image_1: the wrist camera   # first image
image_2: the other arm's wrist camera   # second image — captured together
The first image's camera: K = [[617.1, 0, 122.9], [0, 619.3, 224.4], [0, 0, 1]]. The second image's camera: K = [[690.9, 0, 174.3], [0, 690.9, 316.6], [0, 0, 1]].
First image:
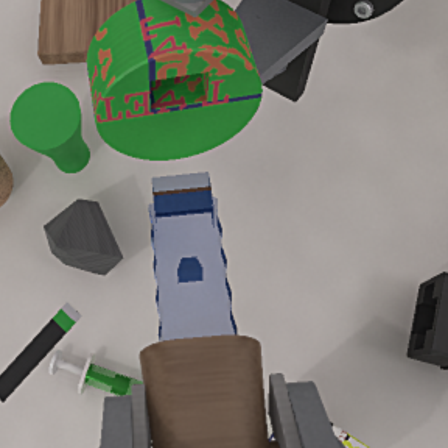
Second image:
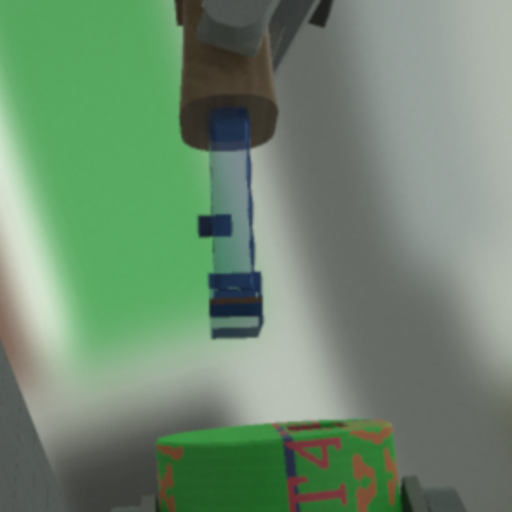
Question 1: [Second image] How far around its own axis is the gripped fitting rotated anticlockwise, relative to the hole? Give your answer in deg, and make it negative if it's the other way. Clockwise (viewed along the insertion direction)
2
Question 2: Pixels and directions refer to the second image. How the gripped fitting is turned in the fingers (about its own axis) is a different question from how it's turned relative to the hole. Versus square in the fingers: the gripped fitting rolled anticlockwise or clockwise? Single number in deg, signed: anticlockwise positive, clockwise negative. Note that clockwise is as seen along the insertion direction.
0
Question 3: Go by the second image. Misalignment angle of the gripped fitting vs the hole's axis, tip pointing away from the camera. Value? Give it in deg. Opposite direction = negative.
-6
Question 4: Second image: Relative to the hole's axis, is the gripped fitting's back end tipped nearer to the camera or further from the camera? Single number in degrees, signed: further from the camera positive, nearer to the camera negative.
6
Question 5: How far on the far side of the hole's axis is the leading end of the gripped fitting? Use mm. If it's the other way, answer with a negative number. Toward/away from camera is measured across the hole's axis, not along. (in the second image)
1.9
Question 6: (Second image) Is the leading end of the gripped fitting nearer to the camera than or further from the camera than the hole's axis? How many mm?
1.9 mm further
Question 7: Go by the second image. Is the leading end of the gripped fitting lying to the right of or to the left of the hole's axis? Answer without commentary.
Left
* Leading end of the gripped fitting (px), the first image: [180, 185]
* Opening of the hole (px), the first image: [179, 91]
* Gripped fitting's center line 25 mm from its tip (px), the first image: [193, 297]
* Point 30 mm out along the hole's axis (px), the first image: [210, 220]
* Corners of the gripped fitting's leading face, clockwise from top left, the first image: [153, 177], [207, 171], [207, 193], [155, 199]
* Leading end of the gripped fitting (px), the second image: [235, 333]
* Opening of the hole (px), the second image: [315, 426]
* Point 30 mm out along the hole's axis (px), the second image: [295, 233]
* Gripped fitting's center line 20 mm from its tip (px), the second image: [231, 213]
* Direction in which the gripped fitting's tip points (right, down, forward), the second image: [0.02, 0.98, -0.19]
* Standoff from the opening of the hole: 15.5 mm
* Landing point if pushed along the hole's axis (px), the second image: [244, 430]
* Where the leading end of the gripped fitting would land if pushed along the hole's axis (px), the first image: [167, 125]
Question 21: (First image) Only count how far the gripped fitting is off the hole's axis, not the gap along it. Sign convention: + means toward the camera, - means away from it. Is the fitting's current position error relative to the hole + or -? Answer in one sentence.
The error is -.
